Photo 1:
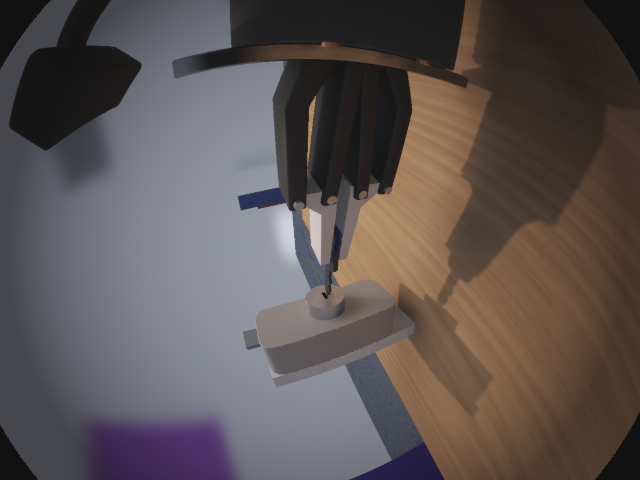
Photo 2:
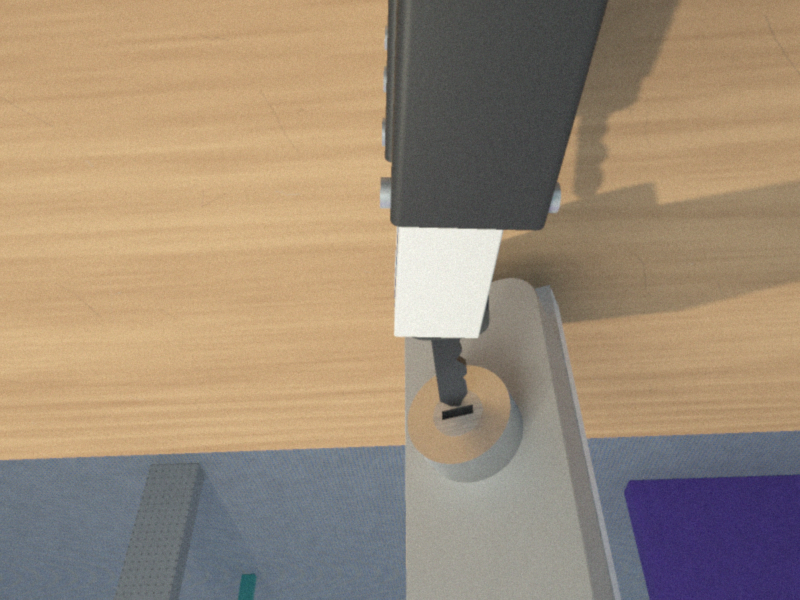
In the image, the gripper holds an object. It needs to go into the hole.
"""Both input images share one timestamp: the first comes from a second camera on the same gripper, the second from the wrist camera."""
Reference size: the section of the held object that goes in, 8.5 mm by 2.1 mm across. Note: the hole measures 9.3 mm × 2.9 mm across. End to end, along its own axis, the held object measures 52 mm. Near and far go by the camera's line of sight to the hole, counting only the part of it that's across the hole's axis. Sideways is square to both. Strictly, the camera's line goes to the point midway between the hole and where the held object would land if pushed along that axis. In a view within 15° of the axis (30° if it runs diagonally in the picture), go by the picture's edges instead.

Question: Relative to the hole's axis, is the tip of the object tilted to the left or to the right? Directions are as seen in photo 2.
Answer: Left
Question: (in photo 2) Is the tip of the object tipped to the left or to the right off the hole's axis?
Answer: Left
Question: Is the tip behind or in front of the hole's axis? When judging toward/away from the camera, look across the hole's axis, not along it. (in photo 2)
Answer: Behind
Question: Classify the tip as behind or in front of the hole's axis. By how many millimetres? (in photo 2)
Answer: Behind, 2.5 mm
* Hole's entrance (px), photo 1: (324, 295)
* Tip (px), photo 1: (328, 293)
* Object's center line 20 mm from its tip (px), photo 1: (328, 276)
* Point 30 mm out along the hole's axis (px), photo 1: (320, 261)
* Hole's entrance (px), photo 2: (457, 412)
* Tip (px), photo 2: (455, 403)
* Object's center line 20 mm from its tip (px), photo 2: (451, 361)
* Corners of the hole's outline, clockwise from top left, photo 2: (441, 411), (472, 404), (473, 413), (442, 420)
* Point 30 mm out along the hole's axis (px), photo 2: (414, 354)
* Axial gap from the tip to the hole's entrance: 0.5 mm
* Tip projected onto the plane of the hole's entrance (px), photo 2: (456, 404)
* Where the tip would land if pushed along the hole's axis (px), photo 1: (328, 294)
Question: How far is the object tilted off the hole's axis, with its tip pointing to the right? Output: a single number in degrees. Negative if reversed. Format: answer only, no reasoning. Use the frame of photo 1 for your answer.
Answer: -6
